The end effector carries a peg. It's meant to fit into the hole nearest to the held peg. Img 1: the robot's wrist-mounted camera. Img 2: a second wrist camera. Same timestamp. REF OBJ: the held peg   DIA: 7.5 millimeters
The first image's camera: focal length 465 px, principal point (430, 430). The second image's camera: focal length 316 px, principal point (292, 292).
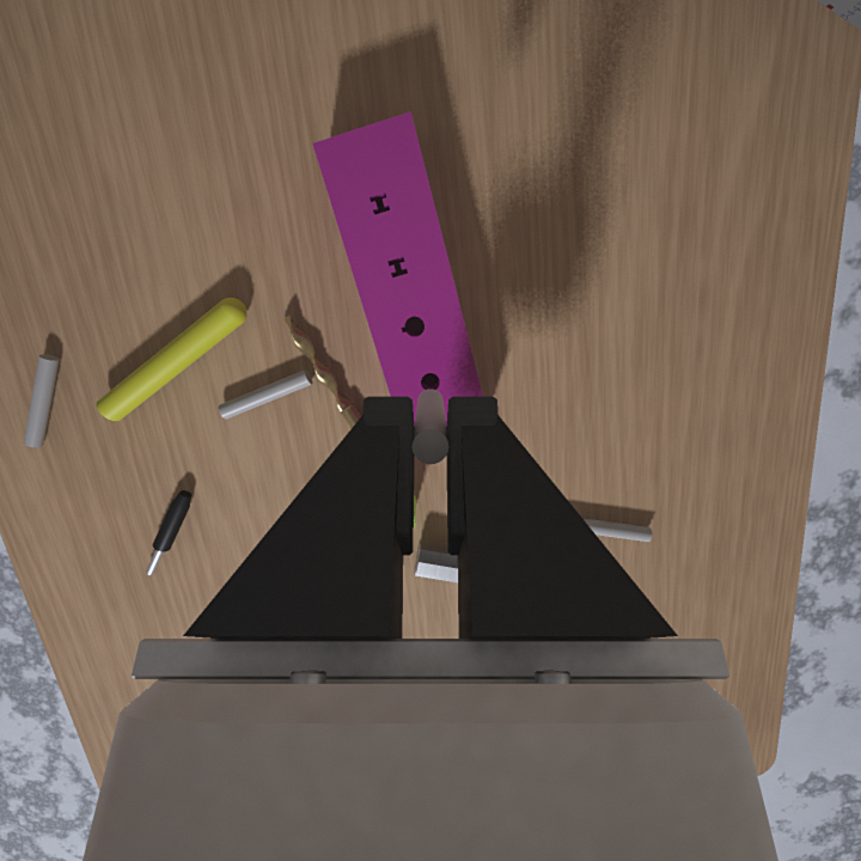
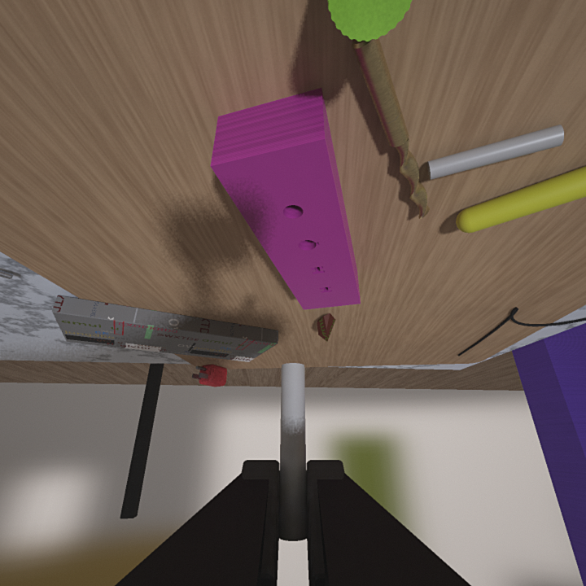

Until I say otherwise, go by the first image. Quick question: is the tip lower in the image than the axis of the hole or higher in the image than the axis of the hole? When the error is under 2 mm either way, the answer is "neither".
higher
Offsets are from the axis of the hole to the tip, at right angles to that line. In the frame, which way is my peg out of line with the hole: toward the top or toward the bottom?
top
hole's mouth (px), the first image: (430, 382)
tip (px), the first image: (430, 401)
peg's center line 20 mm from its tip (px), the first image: (430, 417)
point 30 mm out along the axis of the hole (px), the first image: (430, 396)
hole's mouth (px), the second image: (293, 212)
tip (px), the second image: (293, 365)
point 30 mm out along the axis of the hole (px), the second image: (293, 279)
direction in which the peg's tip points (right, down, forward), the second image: [0.00, -0.90, 0.43]
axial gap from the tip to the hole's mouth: 59.3 mm
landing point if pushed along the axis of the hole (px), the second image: (293, 219)
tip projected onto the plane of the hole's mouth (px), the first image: (430, 372)
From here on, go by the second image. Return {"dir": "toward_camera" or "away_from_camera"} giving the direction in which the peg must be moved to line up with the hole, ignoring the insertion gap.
{"dir": "toward_camera"}
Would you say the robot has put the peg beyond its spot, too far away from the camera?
Yes
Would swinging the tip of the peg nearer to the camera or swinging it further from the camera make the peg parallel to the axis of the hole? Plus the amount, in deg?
0°
